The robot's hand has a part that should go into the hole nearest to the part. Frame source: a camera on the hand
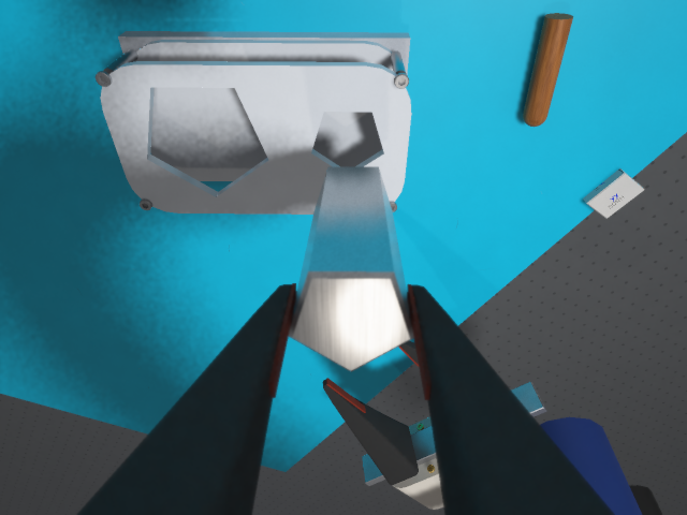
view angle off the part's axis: 21°
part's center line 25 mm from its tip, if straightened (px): (353, 237)
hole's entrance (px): (347, 142)

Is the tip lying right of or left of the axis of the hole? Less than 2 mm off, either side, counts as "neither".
right

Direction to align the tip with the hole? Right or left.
left
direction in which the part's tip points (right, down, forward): [0.03, -0.47, 0.88]
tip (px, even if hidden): (353, 198)

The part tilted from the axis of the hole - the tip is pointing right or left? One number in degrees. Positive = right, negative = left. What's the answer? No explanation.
+1

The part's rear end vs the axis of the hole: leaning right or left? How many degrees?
1° left
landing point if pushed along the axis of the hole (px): (353, 157)

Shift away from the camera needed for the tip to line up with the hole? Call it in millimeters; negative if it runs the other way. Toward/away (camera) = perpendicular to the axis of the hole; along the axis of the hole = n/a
-7
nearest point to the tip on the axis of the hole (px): (347, 182)

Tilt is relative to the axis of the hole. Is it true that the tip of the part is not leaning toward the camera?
Yes

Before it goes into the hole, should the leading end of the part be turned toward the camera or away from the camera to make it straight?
toward
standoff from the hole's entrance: 35 mm
